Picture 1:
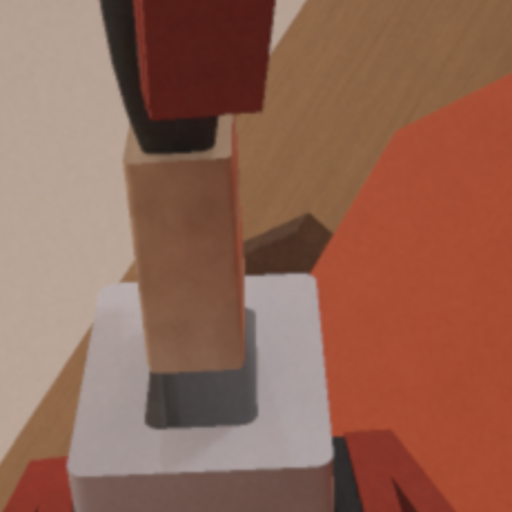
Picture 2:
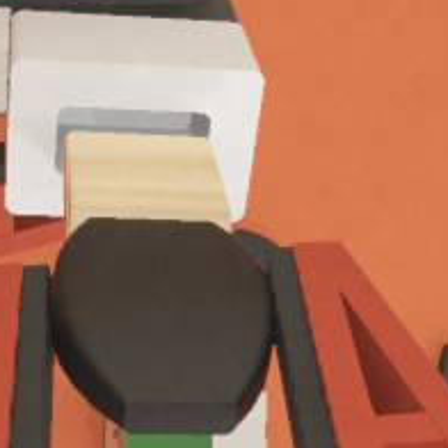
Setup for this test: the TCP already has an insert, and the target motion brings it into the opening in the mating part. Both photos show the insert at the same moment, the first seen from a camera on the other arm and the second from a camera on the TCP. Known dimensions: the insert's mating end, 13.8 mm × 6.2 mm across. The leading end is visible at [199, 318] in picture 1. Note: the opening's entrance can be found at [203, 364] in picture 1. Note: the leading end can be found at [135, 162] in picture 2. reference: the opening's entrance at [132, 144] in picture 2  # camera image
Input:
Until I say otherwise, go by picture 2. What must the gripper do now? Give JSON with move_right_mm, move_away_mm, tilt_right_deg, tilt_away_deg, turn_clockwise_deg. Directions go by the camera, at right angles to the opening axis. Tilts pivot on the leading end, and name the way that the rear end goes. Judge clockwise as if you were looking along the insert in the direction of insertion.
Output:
{"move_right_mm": 0.0, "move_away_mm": 0.0, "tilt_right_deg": 0, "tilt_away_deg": 0, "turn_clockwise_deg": 0}
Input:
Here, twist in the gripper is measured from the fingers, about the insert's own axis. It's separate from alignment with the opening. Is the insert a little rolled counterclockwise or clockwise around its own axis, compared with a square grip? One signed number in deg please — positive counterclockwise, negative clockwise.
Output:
-9.0
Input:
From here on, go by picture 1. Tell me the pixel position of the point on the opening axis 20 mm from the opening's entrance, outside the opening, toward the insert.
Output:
[178, 87]
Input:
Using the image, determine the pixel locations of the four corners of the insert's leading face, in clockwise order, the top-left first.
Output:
[161, 273], [242, 269], [243, 369], [150, 373]
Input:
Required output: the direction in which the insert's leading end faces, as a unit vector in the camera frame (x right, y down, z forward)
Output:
[0.08, 0.81, 0.58]
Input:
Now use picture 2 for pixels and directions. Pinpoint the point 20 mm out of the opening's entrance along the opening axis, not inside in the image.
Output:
[151, 251]
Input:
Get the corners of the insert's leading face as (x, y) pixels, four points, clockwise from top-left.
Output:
[69, 131], [206, 137], [199, 191], [65, 186]
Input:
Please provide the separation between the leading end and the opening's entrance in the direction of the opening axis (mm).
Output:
3.7 mm
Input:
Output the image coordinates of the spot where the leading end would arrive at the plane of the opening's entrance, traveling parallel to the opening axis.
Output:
[132, 144]
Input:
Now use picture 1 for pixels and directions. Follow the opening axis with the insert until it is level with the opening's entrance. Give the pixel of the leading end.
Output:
[203, 364]
